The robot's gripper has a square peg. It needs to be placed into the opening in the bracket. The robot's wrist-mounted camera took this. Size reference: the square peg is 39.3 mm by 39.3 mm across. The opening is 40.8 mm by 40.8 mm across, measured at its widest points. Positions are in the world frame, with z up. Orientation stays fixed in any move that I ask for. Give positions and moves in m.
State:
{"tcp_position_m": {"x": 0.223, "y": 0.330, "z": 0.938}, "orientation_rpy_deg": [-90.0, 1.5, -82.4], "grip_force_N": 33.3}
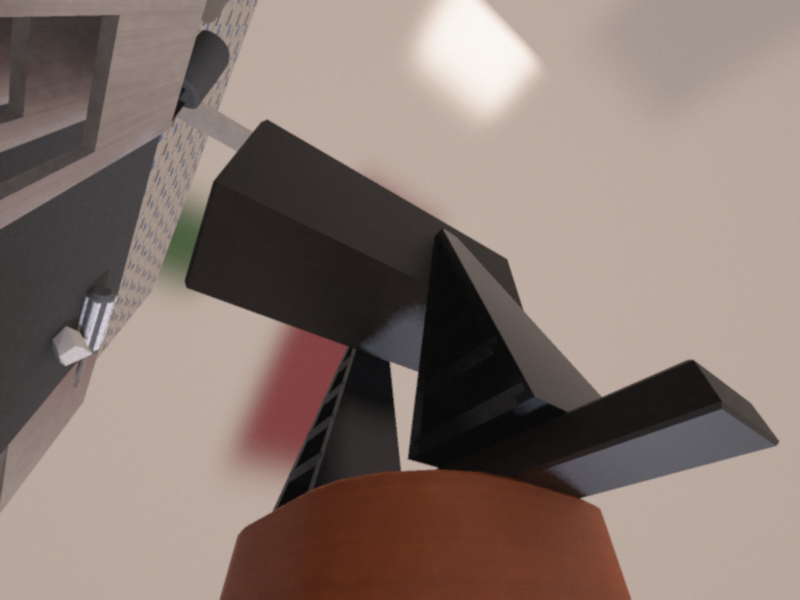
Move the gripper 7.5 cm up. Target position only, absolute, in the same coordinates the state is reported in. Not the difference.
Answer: {"x": 0.223, "y": 0.330, "z": 1.013}
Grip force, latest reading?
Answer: 33.3 N
